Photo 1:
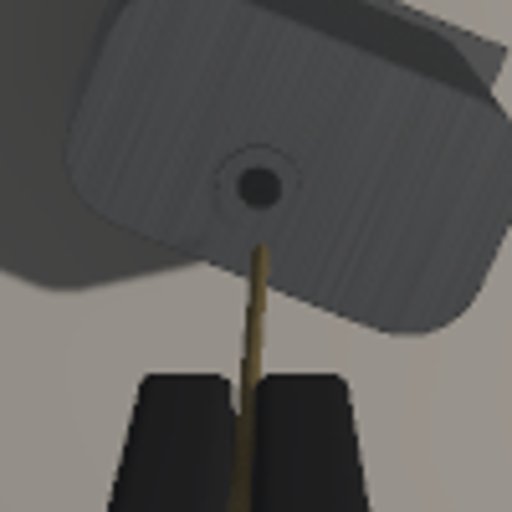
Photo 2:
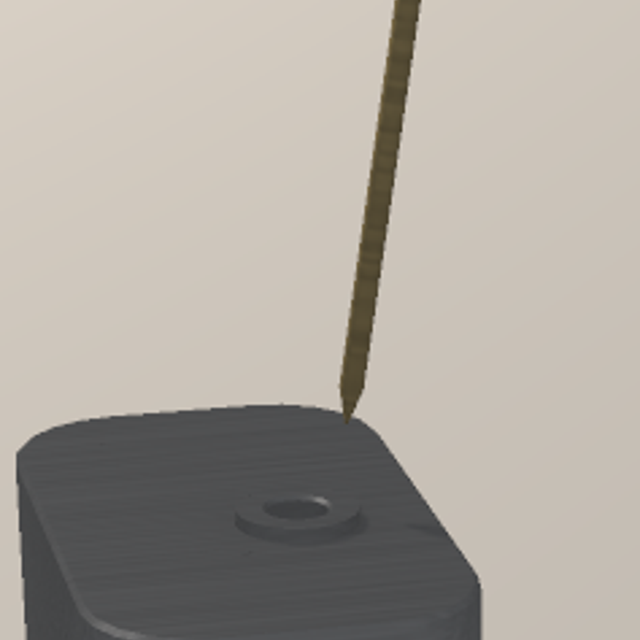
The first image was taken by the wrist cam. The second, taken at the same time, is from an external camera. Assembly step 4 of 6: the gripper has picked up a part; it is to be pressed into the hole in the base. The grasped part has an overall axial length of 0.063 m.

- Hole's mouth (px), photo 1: (258, 188)
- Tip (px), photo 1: (261, 242)
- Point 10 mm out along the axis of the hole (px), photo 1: (260, 211)
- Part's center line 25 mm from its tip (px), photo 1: (252, 350)
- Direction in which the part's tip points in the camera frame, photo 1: [0.00, -0.26, 0.97]
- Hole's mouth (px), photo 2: (297, 507)
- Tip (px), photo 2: (346, 423)
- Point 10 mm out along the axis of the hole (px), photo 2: (294, 377)
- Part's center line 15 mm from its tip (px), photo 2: (375, 224)
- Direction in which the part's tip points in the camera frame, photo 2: [-0.15, 0.90, 0.40]
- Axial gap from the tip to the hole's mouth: 5.5 mm
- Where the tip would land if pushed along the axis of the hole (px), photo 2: (347, 493)
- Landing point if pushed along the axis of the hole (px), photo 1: (260, 229)

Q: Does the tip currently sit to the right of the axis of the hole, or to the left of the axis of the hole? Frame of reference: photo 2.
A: Right

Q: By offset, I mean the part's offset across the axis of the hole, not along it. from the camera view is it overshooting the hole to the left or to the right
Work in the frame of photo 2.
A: to the right

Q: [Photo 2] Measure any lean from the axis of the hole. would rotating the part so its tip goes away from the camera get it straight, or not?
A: yes

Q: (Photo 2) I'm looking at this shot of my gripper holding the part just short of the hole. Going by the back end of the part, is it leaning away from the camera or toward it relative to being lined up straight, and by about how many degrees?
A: Away from the camera, 3°

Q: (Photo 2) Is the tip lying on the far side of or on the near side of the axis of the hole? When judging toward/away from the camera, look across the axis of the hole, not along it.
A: Far side

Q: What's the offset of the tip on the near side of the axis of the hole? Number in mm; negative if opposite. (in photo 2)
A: -2.8

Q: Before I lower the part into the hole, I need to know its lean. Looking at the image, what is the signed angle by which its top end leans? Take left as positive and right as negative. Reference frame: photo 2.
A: -9°

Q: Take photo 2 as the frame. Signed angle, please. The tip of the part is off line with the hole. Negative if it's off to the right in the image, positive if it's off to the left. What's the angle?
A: 9°
